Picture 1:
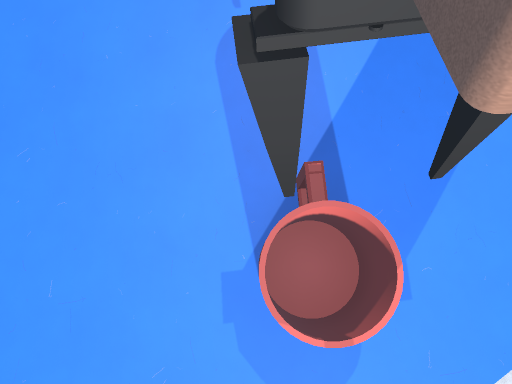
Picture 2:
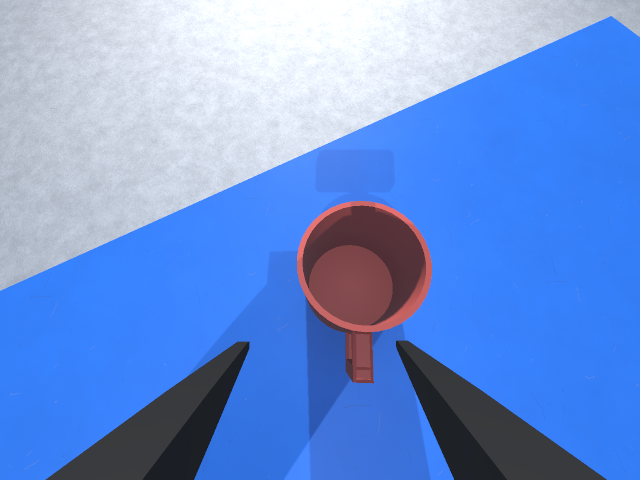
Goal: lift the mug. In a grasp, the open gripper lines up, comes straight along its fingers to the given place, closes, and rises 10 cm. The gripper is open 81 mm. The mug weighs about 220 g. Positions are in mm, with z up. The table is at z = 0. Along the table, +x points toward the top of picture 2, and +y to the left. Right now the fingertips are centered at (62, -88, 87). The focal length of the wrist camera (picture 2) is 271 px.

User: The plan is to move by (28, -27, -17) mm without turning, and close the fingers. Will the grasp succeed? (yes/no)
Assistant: yes
